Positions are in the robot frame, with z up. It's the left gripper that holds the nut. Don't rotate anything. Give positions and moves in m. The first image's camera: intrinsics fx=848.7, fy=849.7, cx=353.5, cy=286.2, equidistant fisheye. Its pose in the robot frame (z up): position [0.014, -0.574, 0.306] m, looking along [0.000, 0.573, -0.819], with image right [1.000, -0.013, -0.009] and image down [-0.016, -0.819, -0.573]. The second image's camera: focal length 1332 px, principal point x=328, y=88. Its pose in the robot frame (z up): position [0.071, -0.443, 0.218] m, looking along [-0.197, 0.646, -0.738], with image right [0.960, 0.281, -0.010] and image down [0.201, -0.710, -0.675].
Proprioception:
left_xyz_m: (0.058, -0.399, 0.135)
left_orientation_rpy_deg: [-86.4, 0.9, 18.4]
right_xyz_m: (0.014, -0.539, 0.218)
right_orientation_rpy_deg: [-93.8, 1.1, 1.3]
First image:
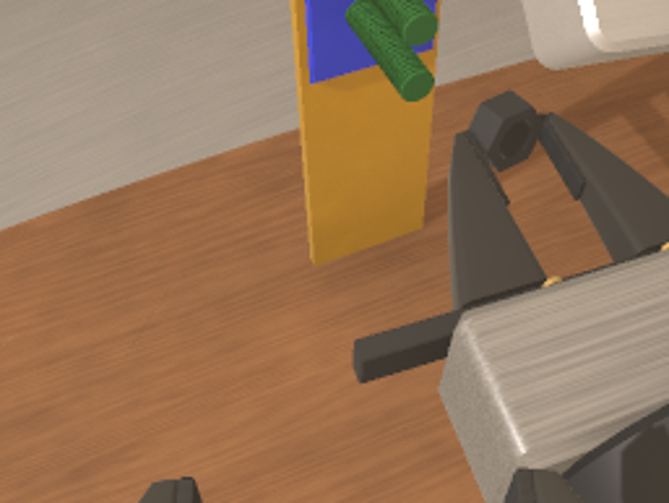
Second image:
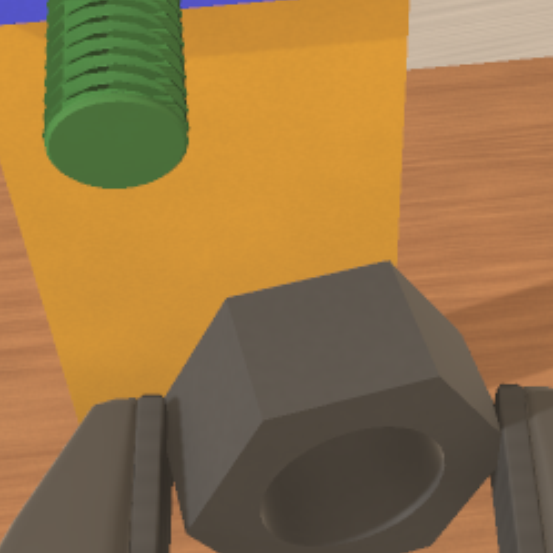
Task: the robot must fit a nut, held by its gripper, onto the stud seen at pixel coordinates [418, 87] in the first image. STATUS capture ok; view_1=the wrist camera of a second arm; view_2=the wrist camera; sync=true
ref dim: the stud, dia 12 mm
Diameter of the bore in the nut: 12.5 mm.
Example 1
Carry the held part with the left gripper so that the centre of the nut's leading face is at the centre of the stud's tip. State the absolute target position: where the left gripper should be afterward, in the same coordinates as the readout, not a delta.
(0.037, -0.384, 0.135)
